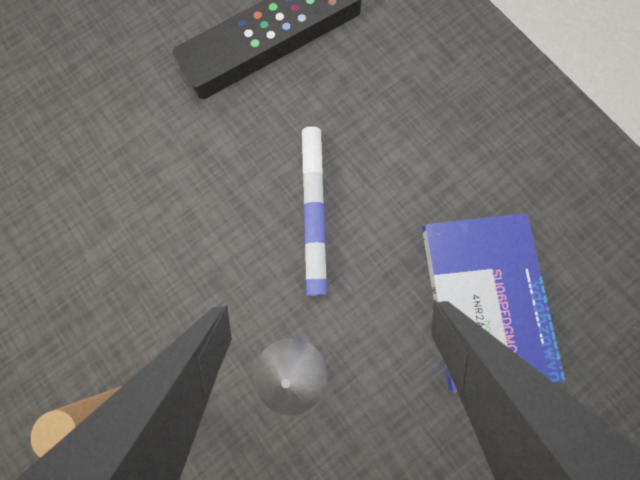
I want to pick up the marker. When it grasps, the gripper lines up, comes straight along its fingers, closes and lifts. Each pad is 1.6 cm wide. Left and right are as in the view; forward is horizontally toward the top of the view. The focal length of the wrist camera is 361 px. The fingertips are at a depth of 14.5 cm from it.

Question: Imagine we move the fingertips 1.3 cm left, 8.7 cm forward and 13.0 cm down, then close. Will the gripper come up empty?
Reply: Yes

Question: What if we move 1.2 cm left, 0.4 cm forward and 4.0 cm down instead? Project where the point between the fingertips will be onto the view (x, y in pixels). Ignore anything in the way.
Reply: [307, 310]

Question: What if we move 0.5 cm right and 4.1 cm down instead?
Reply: [339, 318]
